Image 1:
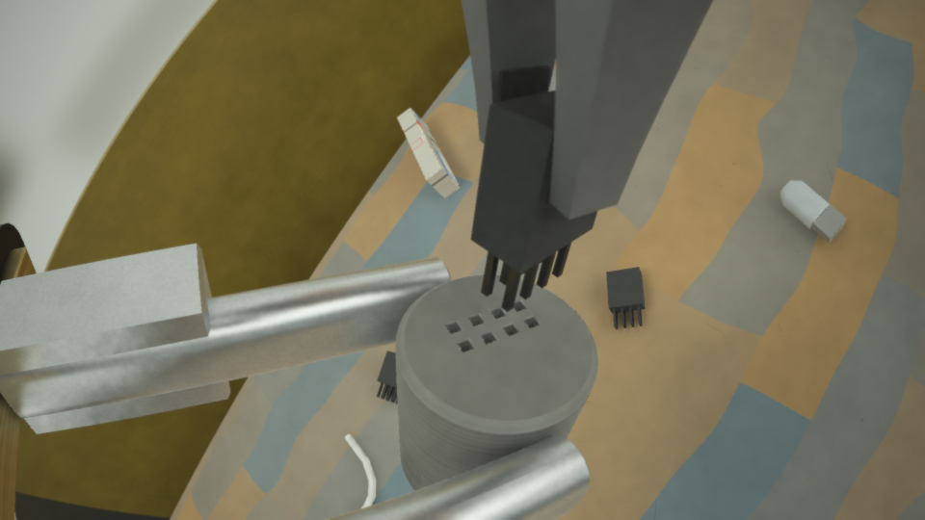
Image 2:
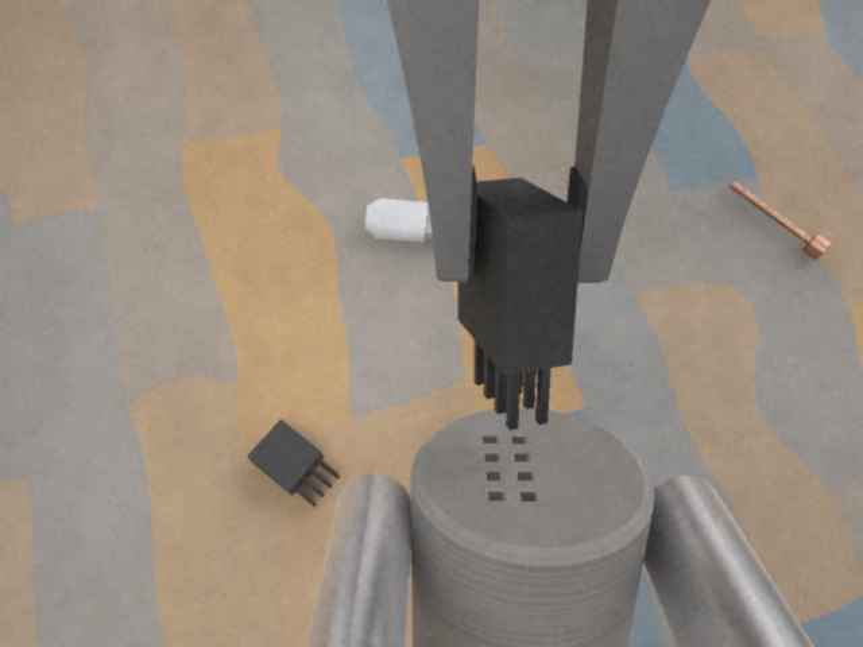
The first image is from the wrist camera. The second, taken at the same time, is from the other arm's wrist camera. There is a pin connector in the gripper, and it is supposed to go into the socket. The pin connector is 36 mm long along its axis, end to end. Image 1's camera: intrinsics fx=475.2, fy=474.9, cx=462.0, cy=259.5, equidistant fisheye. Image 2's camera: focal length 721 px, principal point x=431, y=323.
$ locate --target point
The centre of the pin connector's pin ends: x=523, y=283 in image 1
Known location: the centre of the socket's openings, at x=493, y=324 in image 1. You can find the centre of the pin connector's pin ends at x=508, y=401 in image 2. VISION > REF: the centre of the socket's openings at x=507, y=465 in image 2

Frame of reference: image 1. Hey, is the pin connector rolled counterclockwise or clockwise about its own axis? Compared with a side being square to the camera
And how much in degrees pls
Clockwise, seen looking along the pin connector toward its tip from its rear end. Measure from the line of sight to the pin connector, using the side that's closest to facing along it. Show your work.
Across its tip, its midline runs from x=510, y=274 to x=536, y=292
Square to the camera, that would run from x=506, y=279 to x=540, y=287
So it's rolled about 31° clockwise
So: Clockwise, 31 degrees

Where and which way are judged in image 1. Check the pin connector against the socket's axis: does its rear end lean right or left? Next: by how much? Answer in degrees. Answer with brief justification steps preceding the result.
Tip at x=523, y=283
20 mm back along its center line: x=544, y=192
If it were straight, that would be at x=542, y=194
The difference has a component of 2.0 px right
At about 6.02 px/mm, that's 2.0 / 6.02 = 0.3 mm
Its rear end leans asin(0.3 / 20) = 1° that way, so its tip points left
So: Right, 1 degree

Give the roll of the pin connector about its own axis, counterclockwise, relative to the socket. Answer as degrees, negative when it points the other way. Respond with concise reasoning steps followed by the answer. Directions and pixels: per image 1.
Across its tip, its midline runs from x=510, y=274 to x=536, y=292
Matched to the socket, that would run from x=514, y=272 to x=532, y=294
So it's rolled about 17° counterclockwise
So: 17

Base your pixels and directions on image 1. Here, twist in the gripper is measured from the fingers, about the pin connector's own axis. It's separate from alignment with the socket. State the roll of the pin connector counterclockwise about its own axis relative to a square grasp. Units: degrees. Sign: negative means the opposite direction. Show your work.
Across its tip, its midline runs from x=510, y=274 to x=536, y=292
Square in the fingers, that would run from x=514, y=272 to x=532, y=294
So it's rolled about 17° counterclockwise
So: 17

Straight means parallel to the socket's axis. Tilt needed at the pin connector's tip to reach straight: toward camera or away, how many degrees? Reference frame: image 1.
Away, 2°

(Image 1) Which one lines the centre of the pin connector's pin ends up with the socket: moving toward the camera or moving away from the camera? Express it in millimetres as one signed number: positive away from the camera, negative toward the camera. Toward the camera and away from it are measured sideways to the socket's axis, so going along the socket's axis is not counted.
-3.2

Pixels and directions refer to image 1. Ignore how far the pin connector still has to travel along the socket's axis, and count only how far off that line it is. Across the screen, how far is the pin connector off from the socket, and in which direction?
4.0 mm to the right

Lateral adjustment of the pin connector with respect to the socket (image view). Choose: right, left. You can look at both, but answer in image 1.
Left
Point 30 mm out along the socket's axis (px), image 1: x=516, y=196
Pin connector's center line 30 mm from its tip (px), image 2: x=514, y=231
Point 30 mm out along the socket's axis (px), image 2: x=518, y=304
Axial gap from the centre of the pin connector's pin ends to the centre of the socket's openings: 9.5 mm
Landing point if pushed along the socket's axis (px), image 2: x=505, y=447
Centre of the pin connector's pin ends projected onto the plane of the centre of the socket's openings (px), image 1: x=515, y=317
